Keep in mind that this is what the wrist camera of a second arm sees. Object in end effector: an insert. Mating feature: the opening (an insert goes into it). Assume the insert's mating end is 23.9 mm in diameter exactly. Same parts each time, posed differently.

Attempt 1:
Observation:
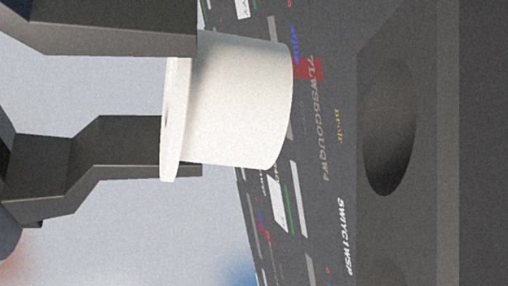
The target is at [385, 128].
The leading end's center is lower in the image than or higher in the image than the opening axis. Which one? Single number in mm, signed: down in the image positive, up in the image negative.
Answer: -3
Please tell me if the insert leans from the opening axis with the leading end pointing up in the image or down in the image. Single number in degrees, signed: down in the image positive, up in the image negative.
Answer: 5
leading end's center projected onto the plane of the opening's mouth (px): [382, 111]
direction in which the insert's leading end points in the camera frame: [0.97, 0.07, 0.23]

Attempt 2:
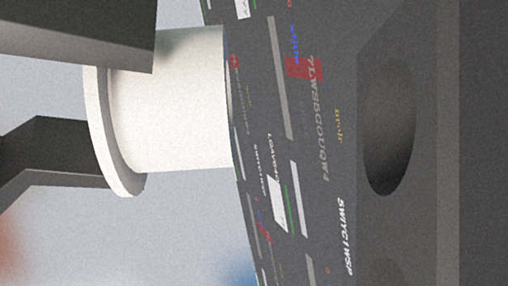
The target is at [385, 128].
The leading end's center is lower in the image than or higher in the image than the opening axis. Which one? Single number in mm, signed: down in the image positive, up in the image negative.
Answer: -5
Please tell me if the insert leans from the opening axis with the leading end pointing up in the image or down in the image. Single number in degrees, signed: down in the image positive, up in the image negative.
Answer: -6
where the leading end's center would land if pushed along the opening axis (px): [400, 104]
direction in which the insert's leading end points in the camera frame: [1.00, -0.06, -0.05]

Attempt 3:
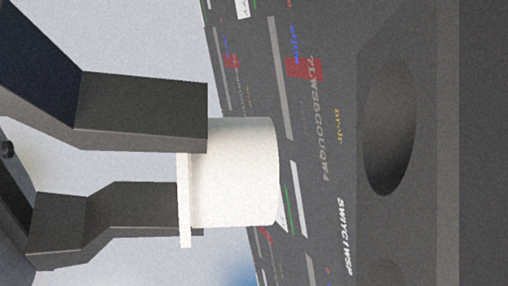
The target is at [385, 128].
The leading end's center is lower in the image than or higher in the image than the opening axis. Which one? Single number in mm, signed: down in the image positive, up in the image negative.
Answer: 9
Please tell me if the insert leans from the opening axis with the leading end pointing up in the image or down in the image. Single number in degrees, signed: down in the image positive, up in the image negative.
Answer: -3
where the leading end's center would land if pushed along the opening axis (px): [358, 173]
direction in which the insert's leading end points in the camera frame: [0.99, -0.04, 0.11]

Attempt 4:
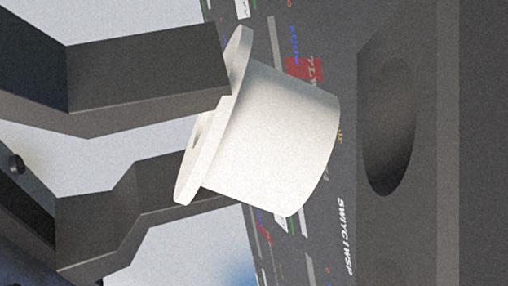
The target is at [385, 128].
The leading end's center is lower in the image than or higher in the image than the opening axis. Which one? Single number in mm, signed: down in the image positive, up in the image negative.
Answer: 6
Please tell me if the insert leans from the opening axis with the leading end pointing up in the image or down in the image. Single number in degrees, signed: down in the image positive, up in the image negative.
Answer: 20
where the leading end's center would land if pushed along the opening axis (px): [391, 158]
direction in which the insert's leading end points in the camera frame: [0.92, 0.33, 0.23]

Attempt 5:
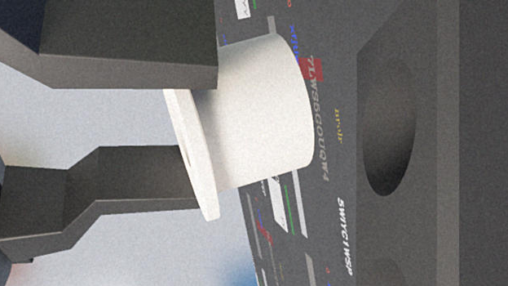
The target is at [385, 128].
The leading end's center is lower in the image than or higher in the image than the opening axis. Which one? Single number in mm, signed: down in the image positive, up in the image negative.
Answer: -4
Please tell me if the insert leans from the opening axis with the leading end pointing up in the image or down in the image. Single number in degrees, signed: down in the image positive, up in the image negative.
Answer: -17
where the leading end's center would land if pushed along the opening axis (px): [397, 106]
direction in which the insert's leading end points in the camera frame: [0.95, -0.30, 0.12]

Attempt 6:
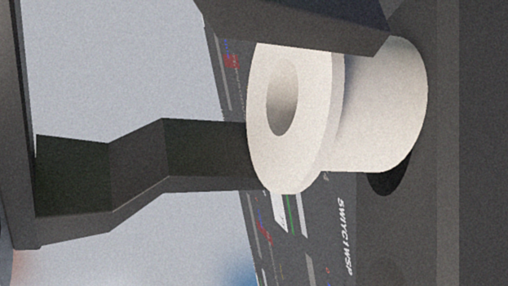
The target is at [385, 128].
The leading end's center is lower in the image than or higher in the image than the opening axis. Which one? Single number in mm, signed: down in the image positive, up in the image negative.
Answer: -4
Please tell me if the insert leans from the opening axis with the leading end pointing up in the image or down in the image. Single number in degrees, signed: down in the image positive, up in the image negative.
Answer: 2
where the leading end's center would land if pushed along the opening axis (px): [398, 106]
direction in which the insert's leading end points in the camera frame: [0.94, -0.02, 0.35]

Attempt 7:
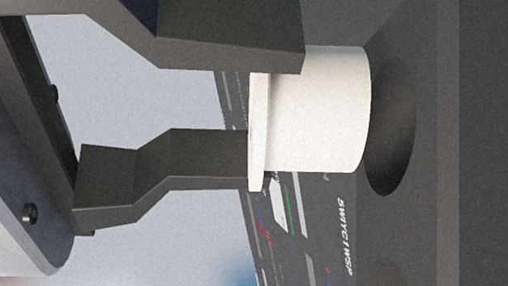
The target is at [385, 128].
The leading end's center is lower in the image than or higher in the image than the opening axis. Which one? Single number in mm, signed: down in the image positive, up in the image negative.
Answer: -3
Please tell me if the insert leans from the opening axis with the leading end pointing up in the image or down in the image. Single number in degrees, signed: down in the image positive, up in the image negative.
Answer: -1
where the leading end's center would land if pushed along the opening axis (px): [383, 112]
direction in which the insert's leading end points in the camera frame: [1.00, 0.02, 0.02]
